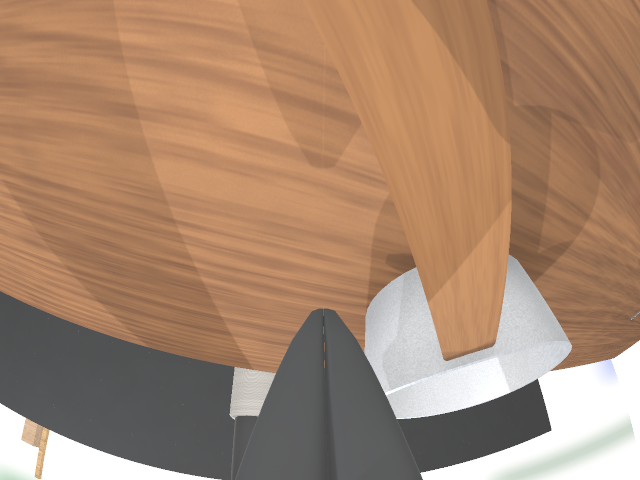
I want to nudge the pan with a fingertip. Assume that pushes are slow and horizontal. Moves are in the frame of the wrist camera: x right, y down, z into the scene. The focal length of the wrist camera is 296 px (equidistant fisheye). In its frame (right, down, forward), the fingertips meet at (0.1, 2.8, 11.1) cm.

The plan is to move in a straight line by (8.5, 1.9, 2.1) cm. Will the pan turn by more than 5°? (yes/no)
yes

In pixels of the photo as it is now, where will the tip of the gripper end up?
(485, 329)

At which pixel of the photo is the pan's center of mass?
(456, 333)

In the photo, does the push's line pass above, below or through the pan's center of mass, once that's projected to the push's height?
Above it

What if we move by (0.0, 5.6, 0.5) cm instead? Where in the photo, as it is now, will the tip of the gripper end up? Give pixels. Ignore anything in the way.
(322, 425)

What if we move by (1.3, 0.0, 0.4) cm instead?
(356, 309)
